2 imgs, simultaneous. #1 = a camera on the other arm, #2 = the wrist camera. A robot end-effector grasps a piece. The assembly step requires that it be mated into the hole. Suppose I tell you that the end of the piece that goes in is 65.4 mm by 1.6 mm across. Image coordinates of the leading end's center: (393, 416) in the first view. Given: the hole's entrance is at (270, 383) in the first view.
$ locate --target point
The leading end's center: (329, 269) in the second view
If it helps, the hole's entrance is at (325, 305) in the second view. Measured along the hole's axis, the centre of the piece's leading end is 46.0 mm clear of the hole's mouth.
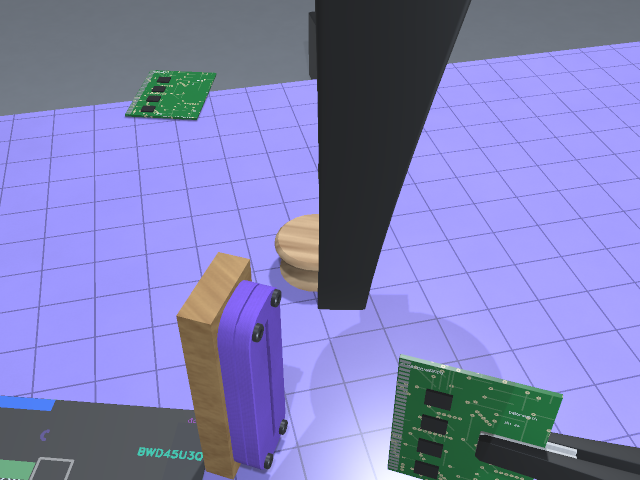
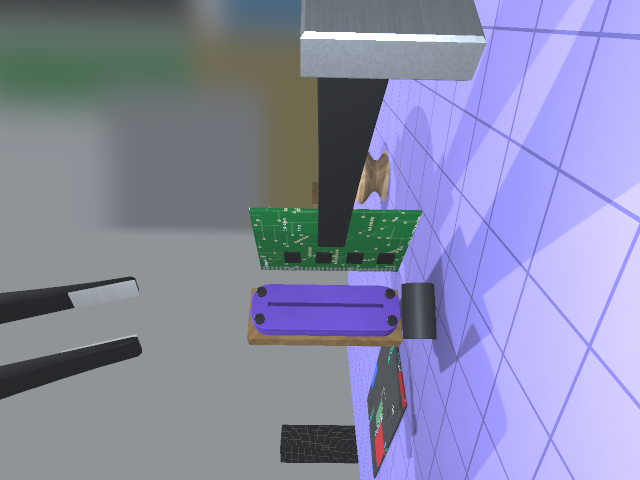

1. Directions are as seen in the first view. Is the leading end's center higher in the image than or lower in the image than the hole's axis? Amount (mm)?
Higher, 0.1 mm

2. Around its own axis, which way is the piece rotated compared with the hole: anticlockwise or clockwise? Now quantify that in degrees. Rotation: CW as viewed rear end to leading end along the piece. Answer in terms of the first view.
0°
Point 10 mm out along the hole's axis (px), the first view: (296, 390)
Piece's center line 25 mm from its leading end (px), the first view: (464, 435)
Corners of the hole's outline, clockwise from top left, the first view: (267, 319), (275, 432), (273, 437), (265, 324)
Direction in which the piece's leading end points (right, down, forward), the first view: [-0.95, -0.20, 0.25]
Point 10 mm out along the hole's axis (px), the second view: (326, 298)
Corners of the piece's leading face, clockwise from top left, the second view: (264, 267), (394, 268), (395, 271), (263, 270)
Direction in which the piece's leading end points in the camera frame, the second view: [-0.02, 0.50, 0.87]
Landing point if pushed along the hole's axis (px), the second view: (325, 305)
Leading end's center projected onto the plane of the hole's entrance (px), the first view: (270, 383)

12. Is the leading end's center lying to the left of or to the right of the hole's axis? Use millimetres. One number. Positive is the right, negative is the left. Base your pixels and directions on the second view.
-0.1
